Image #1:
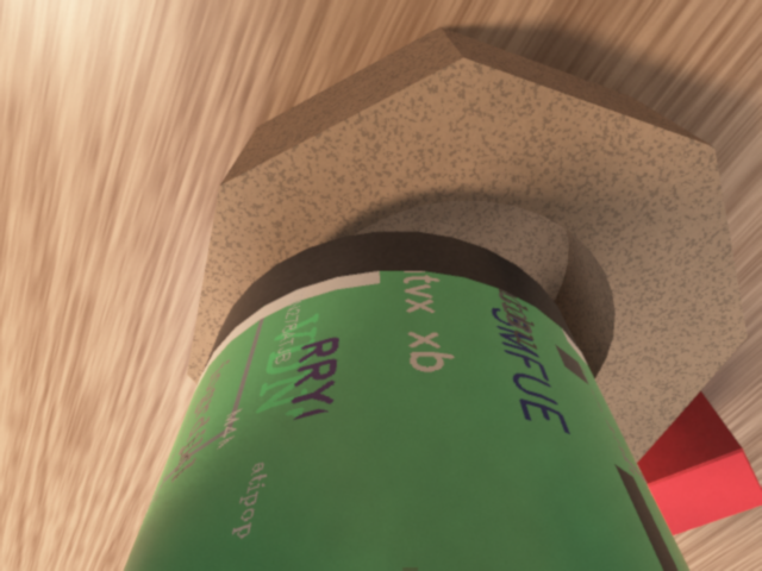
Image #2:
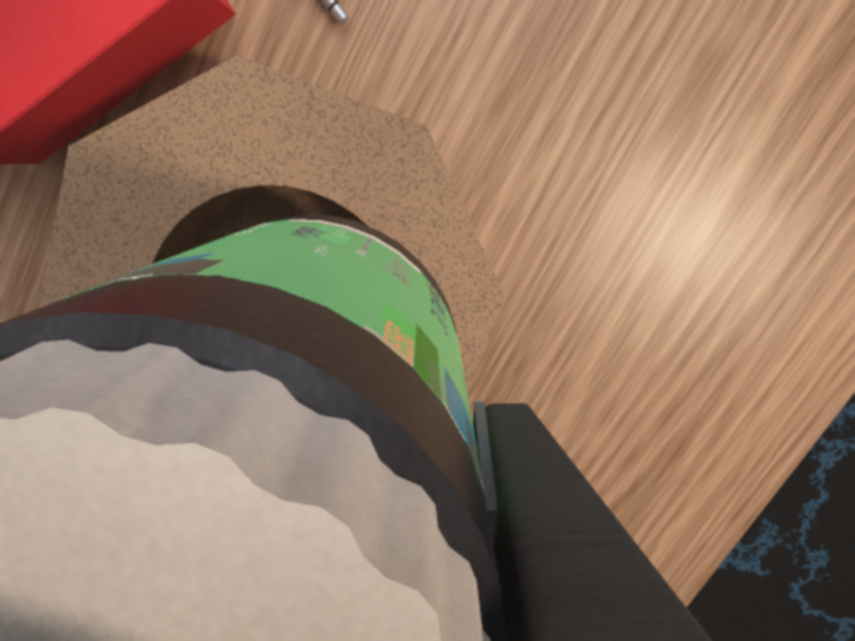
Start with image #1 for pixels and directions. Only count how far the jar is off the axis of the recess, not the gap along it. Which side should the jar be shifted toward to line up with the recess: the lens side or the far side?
the far side
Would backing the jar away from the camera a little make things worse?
No
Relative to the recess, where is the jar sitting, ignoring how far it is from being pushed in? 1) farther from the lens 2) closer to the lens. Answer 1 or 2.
2
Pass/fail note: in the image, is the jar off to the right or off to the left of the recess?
Off to the left
